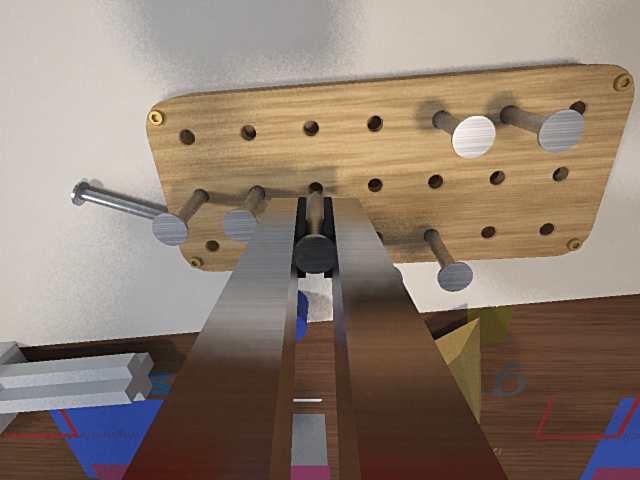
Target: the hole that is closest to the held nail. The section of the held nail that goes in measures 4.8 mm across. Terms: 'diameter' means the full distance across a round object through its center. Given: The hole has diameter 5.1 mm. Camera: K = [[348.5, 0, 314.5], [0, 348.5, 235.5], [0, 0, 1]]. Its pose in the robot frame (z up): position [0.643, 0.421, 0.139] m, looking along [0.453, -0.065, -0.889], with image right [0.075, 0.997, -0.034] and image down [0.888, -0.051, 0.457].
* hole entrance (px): (315, 189)
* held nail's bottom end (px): (314, 192)
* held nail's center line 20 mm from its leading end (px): (314, 216)
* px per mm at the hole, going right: 2.8
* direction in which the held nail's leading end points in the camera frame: [0.00, -0.46, 0.89]
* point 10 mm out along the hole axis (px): (314, 199)
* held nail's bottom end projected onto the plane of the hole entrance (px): (315, 187)
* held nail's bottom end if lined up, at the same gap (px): (315, 193)
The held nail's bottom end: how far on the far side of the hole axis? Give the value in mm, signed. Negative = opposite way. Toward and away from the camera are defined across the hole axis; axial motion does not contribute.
-1
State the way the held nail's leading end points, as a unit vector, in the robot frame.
[-0.01, -0.03, -1.00]
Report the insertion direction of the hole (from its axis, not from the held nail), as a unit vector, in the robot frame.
[0.00, 0.00, -1.00]
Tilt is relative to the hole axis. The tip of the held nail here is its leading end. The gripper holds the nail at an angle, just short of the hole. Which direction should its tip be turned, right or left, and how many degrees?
Right, 2.0 degrees
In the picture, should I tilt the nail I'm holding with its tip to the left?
No
